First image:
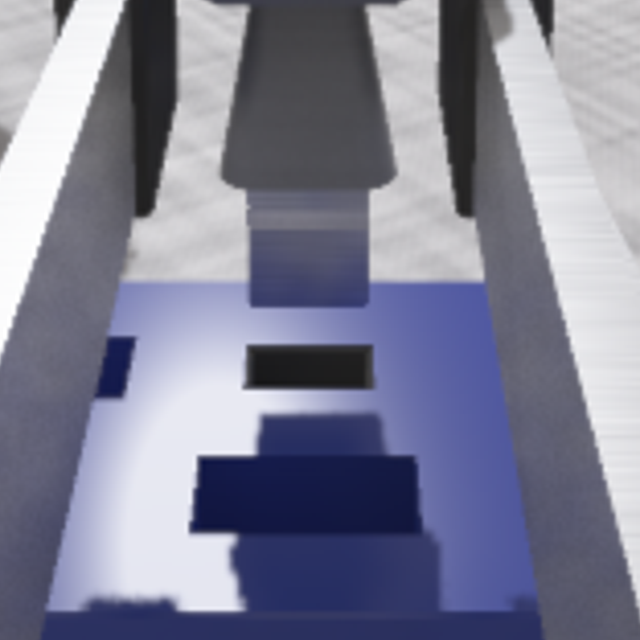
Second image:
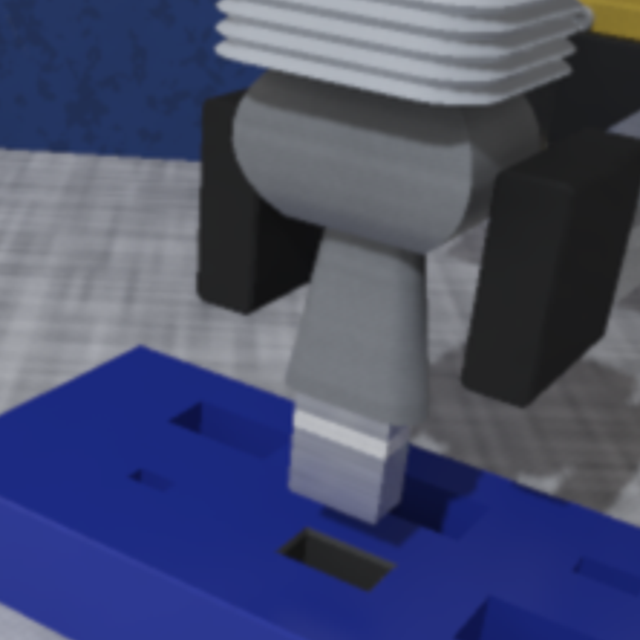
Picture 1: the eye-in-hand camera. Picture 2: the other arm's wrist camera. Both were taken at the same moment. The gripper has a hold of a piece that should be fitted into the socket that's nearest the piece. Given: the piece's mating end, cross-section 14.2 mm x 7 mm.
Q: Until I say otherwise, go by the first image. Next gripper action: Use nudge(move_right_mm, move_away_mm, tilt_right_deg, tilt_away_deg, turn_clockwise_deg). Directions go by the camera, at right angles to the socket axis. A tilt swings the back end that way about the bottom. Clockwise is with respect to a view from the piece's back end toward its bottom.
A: nudge(0.0, 0.0, 0, 0, 0)

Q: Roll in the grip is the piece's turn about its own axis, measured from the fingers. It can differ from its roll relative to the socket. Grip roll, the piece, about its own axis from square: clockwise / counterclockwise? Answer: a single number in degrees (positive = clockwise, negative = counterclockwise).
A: 0

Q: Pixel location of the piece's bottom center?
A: (308, 291)

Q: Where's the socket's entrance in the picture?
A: (309, 367)

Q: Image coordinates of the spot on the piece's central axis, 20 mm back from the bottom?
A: (308, 140)

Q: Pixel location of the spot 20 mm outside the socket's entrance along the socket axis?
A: (308, 220)

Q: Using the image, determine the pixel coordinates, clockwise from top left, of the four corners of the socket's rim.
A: (251, 348), (367, 348), (369, 386), (248, 386)

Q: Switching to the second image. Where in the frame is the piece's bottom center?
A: (343, 497)

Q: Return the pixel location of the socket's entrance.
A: (336, 558)

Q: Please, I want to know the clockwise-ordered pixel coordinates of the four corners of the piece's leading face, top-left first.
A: (291, 490), (315, 472), (396, 504), (373, 524)

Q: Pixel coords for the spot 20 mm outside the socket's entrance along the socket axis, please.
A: (350, 438)

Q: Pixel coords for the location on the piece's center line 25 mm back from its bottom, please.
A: (363, 332)

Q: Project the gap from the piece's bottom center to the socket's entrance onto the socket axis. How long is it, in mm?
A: 10.5 mm

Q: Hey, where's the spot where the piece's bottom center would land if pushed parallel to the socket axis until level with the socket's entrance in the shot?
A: (336, 558)

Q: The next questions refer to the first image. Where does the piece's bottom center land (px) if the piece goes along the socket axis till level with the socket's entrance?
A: (309, 367)

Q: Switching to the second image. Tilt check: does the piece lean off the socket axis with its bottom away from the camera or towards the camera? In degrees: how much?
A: 0°
